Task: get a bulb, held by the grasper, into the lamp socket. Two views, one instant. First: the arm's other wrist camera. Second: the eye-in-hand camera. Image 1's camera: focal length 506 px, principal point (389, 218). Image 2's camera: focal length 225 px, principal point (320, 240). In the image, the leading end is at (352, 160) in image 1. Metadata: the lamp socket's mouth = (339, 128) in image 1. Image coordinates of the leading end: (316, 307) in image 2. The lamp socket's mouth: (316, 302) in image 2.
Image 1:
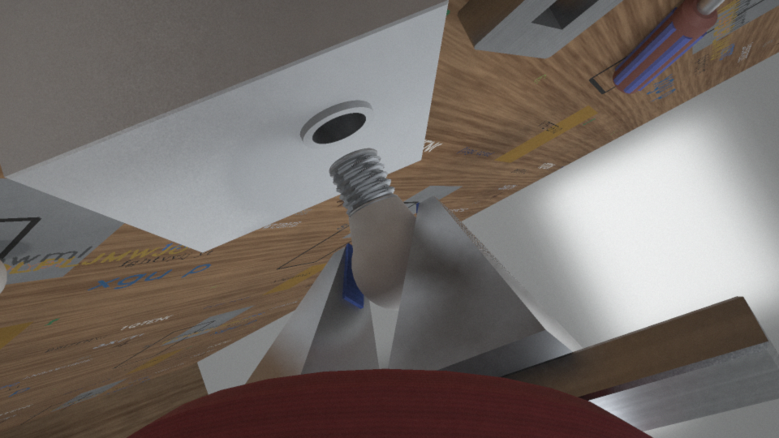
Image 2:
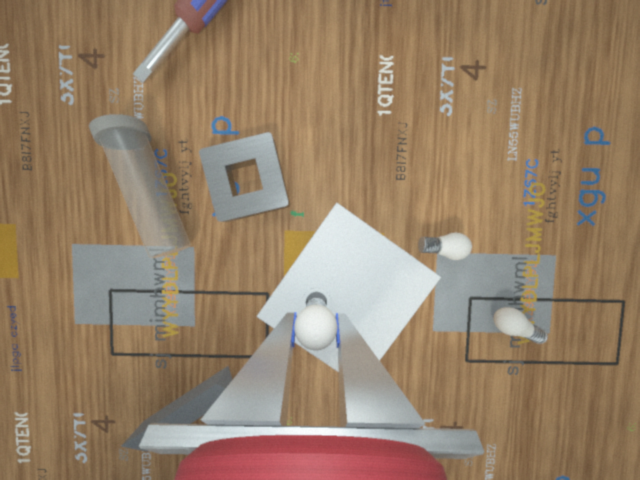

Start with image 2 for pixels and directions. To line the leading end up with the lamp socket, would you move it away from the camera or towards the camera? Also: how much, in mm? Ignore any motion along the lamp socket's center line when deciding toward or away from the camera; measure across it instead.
0.3 mm towards

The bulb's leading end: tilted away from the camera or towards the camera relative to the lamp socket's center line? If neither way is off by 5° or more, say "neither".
neither

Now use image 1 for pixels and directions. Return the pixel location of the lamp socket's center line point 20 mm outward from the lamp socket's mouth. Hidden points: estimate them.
(374, 208)

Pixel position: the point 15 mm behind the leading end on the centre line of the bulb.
(379, 221)

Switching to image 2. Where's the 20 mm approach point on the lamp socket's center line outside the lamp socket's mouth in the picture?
(316, 315)

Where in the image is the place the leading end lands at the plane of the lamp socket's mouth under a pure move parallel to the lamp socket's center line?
(316, 302)

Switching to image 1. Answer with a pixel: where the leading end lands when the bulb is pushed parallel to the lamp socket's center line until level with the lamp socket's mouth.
(338, 128)
